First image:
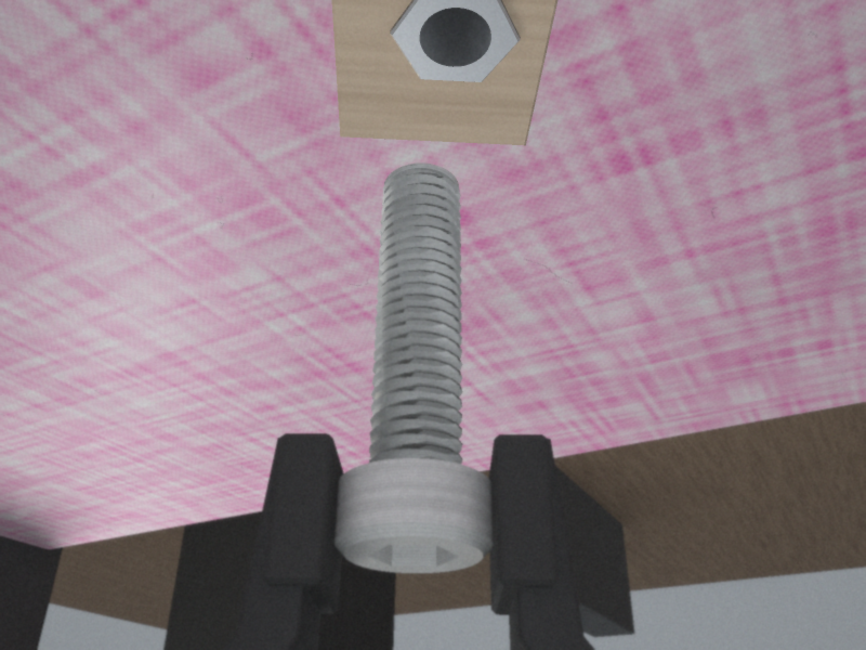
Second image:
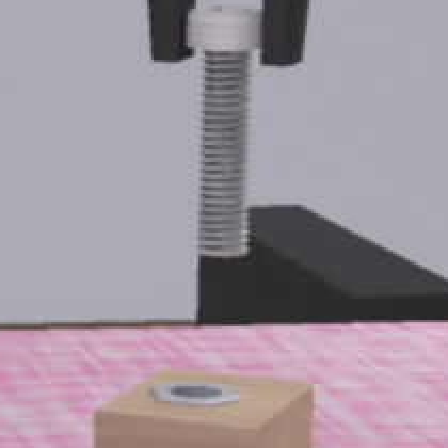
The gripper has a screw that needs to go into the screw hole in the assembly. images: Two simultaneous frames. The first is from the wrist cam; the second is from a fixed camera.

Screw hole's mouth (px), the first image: (455, 38)
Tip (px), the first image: (421, 187)
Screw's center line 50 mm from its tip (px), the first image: (414, 506)
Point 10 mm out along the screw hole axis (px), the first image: (455, 78)
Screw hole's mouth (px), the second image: (195, 391)
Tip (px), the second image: (222, 252)
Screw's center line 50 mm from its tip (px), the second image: (228, 35)
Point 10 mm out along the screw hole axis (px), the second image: (196, 349)
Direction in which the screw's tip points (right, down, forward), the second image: [0.00, 0.99, 0.15]
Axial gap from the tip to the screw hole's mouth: 33.1 mm
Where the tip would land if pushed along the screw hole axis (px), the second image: (218, 393)
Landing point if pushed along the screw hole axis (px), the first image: (424, 41)
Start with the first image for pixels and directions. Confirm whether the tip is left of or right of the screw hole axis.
Left
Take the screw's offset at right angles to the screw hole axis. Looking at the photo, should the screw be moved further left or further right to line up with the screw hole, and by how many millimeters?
Further right, 5.3 mm
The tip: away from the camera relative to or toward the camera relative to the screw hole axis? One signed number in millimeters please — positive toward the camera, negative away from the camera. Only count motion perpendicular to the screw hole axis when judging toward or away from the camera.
-0.6
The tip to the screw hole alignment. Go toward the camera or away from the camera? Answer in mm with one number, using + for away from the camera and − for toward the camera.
-0.6
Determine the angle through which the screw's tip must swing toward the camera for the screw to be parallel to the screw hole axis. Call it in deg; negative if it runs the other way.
0
